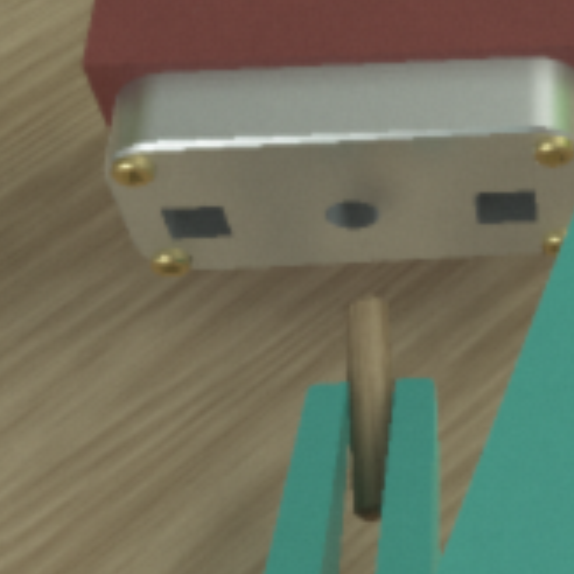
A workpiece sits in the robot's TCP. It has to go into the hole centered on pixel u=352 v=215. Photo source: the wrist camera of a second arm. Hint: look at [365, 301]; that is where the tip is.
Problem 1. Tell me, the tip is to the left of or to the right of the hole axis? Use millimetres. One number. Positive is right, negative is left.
3.2

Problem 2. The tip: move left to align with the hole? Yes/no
Yes

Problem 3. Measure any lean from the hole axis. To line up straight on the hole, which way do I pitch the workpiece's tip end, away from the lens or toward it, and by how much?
Away from the lens, 8°

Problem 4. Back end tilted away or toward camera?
away

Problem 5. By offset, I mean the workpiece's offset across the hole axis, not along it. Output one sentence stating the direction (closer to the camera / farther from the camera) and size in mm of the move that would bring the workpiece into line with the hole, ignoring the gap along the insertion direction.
Move it 12.1 mm closer to the camera.

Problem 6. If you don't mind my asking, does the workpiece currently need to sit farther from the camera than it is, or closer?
closer

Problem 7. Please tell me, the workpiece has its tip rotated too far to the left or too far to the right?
Too far to the left.

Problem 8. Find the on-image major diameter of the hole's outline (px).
55

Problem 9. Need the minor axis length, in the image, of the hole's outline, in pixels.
27

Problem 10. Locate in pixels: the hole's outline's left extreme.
[324, 214]

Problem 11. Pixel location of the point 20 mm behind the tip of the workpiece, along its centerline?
[372, 420]

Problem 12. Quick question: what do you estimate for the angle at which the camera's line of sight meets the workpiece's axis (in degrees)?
71

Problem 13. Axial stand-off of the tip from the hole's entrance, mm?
9.5 mm

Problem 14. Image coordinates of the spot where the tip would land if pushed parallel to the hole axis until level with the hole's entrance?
[369, 251]

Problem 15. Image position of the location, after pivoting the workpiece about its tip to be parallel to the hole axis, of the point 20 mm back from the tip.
[358, 415]
